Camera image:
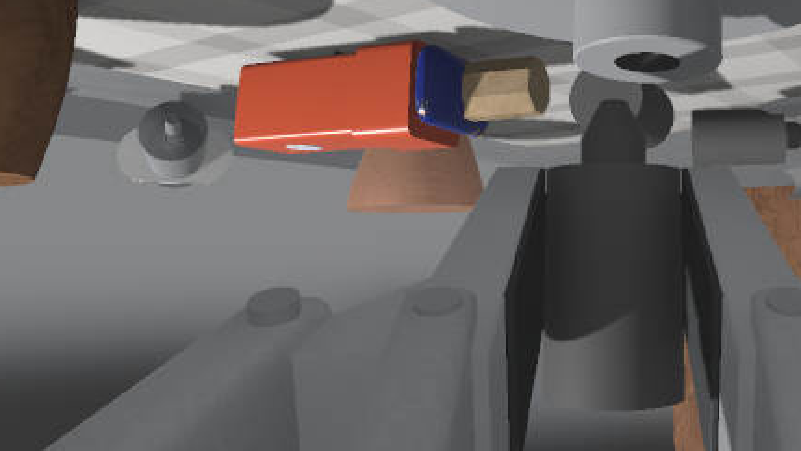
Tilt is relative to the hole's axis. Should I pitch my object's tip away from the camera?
Yes.
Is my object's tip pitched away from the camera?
No.
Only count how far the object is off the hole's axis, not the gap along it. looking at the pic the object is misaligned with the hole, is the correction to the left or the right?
to the right
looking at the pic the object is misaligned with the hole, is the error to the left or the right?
to the left
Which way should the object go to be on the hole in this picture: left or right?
right
